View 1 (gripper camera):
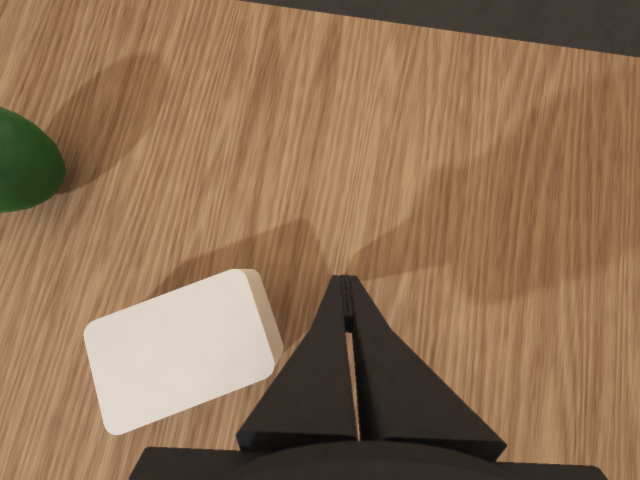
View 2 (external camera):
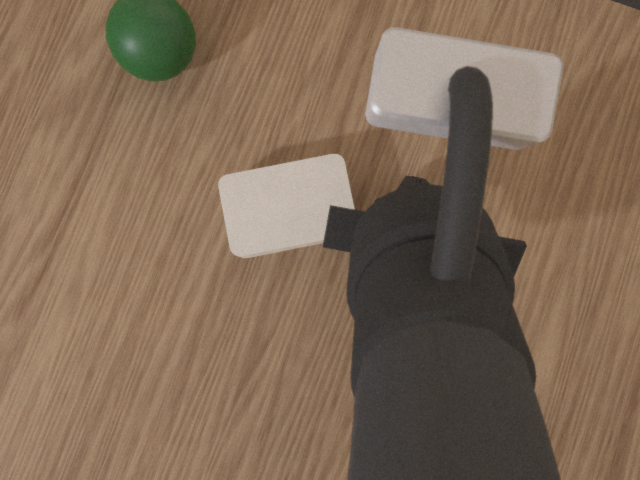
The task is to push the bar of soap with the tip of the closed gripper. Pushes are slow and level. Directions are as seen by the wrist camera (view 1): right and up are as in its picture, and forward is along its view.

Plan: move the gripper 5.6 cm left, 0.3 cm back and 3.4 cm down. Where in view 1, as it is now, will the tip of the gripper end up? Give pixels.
(236, 349)

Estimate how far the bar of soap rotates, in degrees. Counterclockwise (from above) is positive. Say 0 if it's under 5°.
-33
